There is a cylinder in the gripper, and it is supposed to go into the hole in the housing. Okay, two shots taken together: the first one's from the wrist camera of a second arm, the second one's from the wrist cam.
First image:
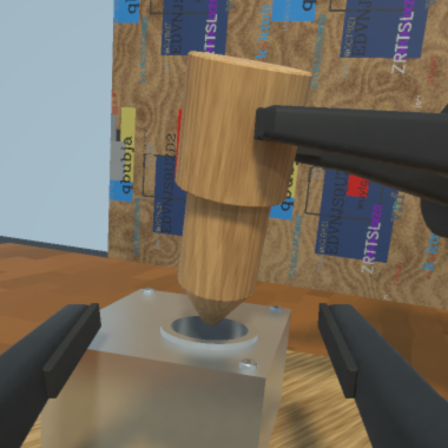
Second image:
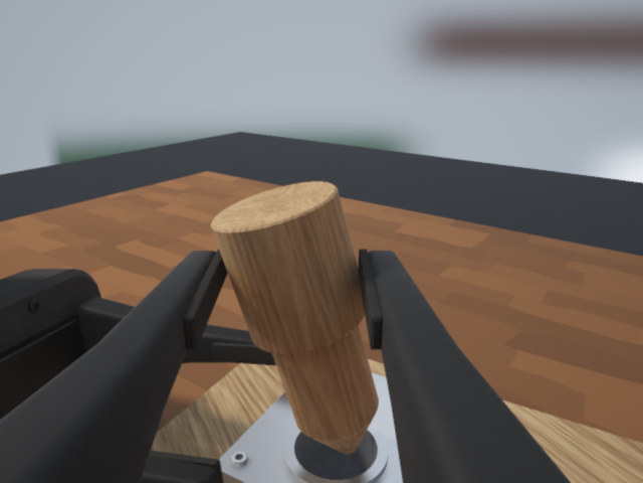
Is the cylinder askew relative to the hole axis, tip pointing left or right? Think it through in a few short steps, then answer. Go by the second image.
Tip at x=348, y=447
50 mm back along its center line: x=302, y=296
If it were straight, that would be at x=352, y=291
The difference has a component of 50.5 px left
At about 3.94 px/mm, that's 50.5 / 3.94 = 12.8 mm
Its top leans asin(12.8 / 50) = 15° that way, so its tip points right
Final answer: Right

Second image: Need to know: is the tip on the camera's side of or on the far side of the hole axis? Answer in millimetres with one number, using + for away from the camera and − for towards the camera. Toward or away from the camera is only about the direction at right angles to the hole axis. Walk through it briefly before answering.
The second image: tip at x=348, y=447, hole at x=335, y=446
The first image: tip at x=210, y=321, hole at x=209, y=327
Let g be the gap along the axis, d the offset away from the second image's camera, and s the offset to the right in the second image
s ≈ 3.8 mm
In the second image it looks -0.1 mm out along the axis: 0.73 g + 0.68 d - 0.01 s = -0.1
In the first image it looks 0.1 mm across the axis (right is positive): -0.98 d - 0.22 s = 0.1
Solving: g = 0.8 mm, d = -1.0 mm
Final answer: -1.0
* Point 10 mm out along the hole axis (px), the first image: x=212, y=296
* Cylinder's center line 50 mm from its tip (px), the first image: x=234, y=164
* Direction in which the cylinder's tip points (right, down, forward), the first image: [-0.16, 0.87, 0.46]
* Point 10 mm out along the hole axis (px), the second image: x=336, y=418
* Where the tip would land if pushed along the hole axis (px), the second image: x=348, y=449
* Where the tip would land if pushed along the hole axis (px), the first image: x=210, y=323
